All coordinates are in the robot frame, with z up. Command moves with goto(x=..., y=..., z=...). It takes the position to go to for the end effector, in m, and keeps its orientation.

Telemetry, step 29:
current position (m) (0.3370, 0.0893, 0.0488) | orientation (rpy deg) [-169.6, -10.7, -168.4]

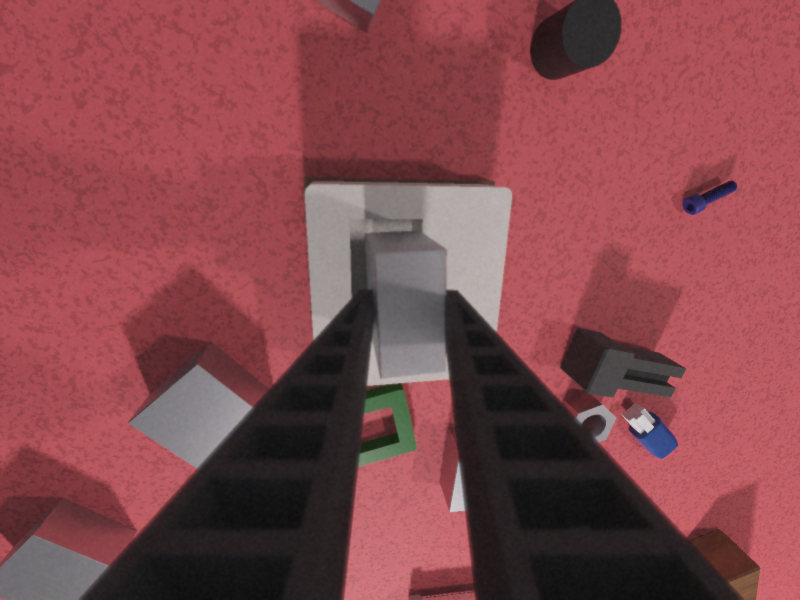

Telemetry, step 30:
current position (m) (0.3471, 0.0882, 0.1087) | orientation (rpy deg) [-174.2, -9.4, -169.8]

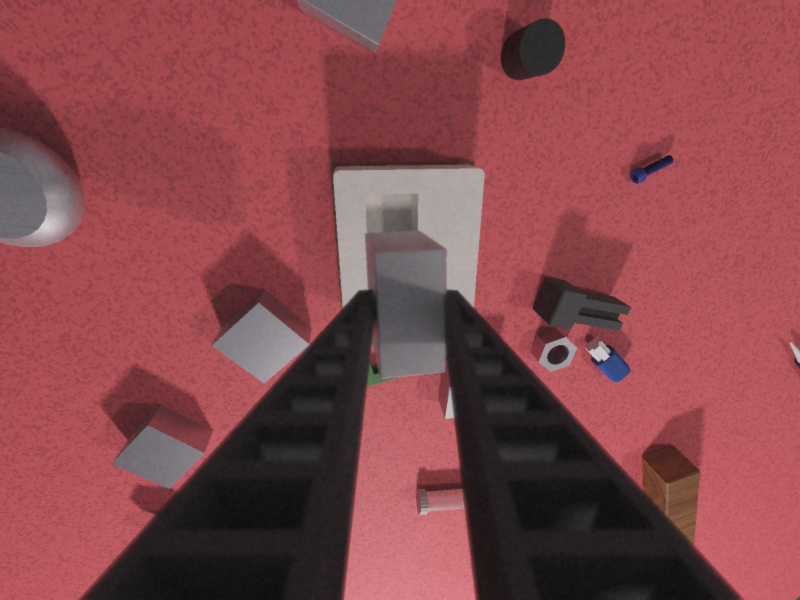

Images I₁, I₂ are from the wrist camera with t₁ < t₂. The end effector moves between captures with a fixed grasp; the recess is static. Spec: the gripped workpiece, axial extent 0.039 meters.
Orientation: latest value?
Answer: [-174.2, -9.4, -169.8]
